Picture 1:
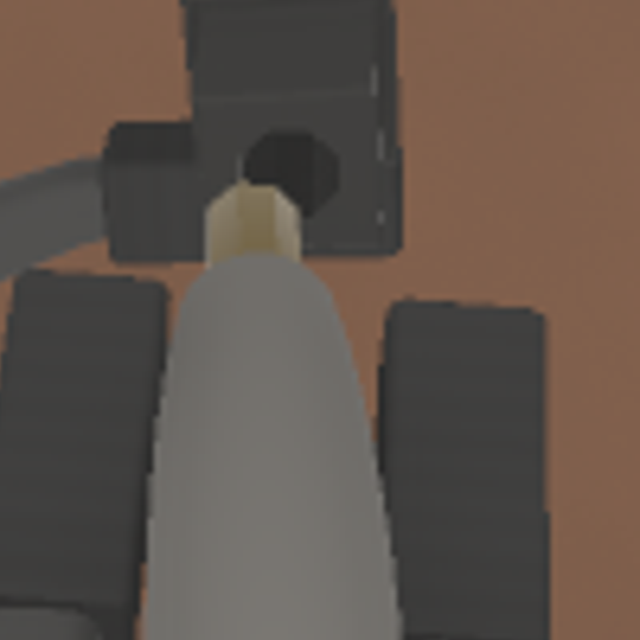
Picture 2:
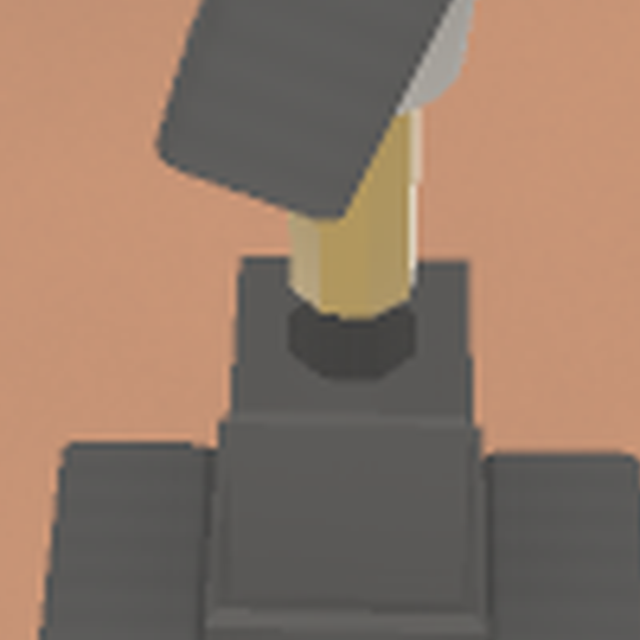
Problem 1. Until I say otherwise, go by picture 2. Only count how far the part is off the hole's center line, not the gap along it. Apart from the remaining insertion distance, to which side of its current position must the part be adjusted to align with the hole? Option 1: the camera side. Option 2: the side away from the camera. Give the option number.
2

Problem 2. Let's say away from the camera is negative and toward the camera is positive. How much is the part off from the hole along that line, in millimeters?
+2.3 mm
